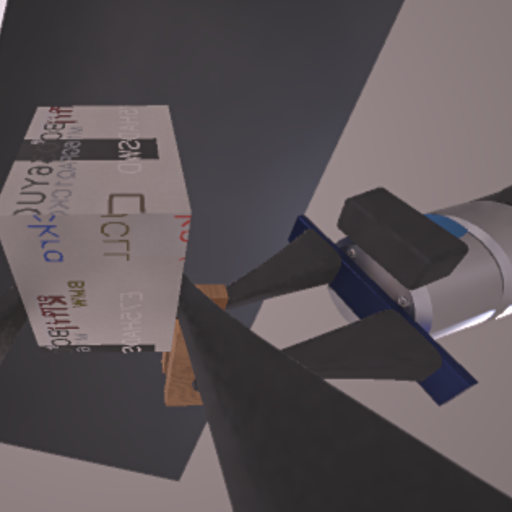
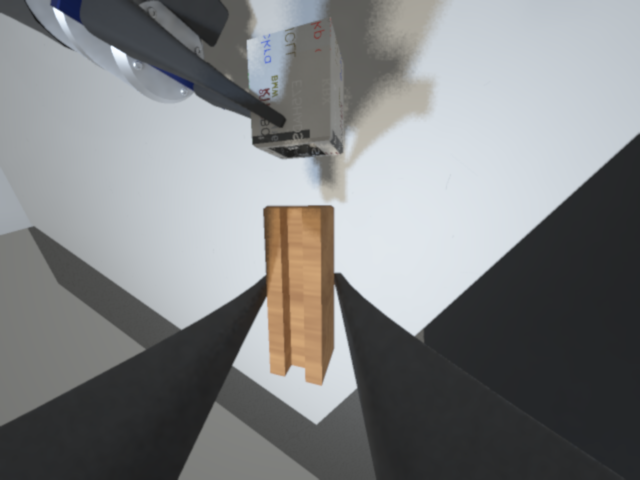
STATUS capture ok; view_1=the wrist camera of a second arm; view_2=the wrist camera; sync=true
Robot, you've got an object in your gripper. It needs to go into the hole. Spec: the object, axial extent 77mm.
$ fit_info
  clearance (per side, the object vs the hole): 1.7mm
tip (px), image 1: (202, 306)
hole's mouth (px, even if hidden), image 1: (110, 292)
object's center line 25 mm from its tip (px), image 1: (195, 336)
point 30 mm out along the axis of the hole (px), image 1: (114, 338)
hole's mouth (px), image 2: (298, 151)
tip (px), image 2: (301, 205)
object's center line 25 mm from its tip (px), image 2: (302, 260)
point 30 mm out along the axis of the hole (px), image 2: (299, 201)
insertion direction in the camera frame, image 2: [-0.01, -0.99, -0.13]
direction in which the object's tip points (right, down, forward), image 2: [-0.01, -0.99, -0.13]
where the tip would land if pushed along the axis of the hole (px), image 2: (299, 127)
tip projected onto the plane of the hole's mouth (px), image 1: (214, 255)
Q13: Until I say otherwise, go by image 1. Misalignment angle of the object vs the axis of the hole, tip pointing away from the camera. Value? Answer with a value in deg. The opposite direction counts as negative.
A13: +0.1
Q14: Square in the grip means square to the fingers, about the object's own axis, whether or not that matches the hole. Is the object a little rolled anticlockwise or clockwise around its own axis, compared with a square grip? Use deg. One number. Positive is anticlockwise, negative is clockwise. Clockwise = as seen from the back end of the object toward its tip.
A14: +16.9
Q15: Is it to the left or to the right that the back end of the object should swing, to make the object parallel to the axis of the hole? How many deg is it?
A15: 0.0 degrees
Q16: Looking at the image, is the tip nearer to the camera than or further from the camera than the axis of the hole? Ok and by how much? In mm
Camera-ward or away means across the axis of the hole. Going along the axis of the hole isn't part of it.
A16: 21.0 mm further
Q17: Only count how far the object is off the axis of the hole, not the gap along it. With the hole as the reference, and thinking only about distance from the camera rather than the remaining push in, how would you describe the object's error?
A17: Further from the camera than the target
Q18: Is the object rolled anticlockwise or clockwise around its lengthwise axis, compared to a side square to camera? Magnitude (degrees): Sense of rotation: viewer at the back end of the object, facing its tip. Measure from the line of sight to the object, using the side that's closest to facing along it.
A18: 20.4 degrees clockwise
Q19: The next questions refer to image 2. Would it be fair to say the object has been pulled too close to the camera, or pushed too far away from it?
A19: pulled
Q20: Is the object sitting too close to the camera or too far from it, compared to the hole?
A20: Too close
